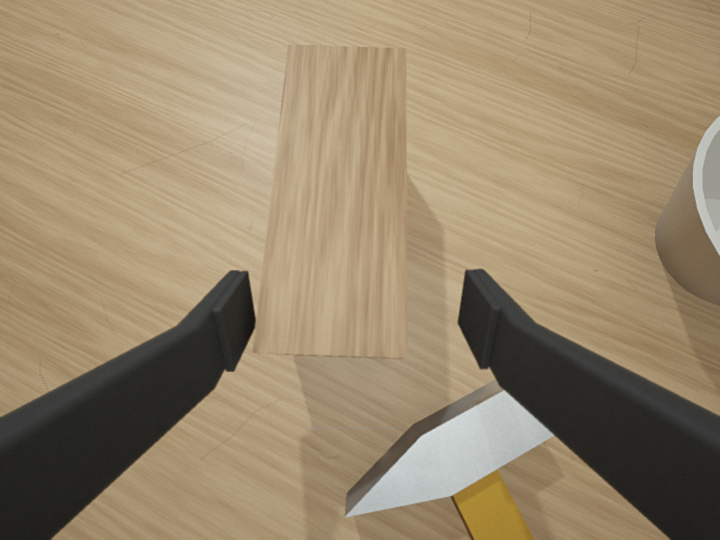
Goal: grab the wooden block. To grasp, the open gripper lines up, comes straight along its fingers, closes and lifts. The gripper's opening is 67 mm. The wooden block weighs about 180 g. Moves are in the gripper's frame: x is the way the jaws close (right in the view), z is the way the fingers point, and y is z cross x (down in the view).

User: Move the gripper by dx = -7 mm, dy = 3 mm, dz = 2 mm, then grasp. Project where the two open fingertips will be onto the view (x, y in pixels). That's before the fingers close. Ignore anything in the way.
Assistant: [234, 302] and [435, 301]

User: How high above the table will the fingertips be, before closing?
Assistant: 49 mm

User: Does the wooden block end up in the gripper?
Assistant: Yes

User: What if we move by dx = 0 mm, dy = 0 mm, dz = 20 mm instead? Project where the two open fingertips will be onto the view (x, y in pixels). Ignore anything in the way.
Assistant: [268, 272] and [445, 271]
